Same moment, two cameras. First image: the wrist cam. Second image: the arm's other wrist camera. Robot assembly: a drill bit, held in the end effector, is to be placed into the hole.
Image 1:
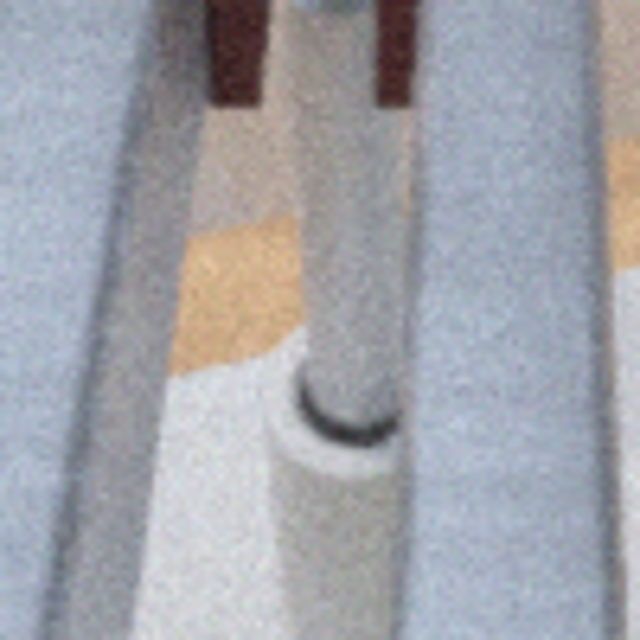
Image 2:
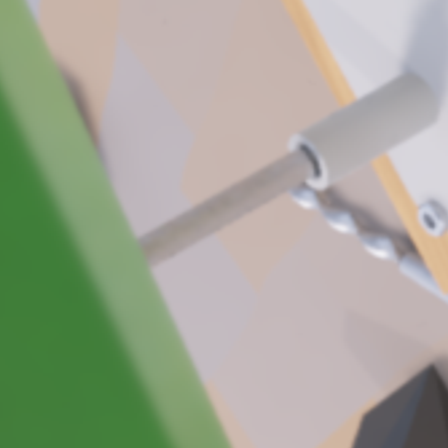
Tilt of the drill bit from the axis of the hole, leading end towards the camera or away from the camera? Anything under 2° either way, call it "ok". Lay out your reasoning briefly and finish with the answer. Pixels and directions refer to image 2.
Leading end at (305, 161)
20 mm back along its center line: (199, 222)
If it were straight, that would be at (199, 222)
The difference has a component of 0.1 px away from the camera
At about 2.16 px/mm, that's 0.1 / 2.16 = 0.0 mm
Its back end leans asin(0.0 / 20) = 0° that way
Answer: ok
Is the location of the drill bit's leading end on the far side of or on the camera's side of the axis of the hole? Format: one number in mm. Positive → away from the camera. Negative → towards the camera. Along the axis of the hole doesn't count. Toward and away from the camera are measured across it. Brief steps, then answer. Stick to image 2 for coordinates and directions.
Image 2: leading end at (305, 161), hole at (307, 162)
Image 1: leading end at (361, 385), hole at (358, 391)
Let g be the gap along the axis, d the offset away from image 2's camera, and s the offset downward in image 2
s ≈ -0.2 mm
In image 2 it looks 0.2 mm out along the axis: 0.9 g + 0.43 d = 0.2
In image 1 it looks 0.3 mm out along the axis: 0.52 g + 0.83 d - 0.2 s = 0.3
Solving: g = 0.1 mm, d = 0.2 mm
Answer: +0.2
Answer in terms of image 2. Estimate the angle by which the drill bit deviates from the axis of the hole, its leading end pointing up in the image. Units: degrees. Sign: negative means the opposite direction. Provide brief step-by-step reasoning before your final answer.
Leading end at (305, 161)
20 mm back along its center line: (199, 222)
If it were straight, that would be at (199, 222)
The difference has a component of 0.1 px up in the image
At about 6.47 px/mm, that's 0.1 / 6.47 = 0.0 mm
Its back end leans asin(0.0 / 20) = 0° that way
Answer: 0
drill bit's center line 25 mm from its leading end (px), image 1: (343, 86)
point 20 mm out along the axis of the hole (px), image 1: (344, 158)
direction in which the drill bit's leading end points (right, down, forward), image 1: [0.00, 0.69, 0.72]
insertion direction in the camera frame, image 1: [0.00, 0.69, 0.72]
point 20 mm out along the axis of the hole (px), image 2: (201, 222)
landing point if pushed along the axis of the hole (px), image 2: (306, 161)
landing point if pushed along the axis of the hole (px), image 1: (361, 386)
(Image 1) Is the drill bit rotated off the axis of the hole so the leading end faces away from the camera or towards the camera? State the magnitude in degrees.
0°
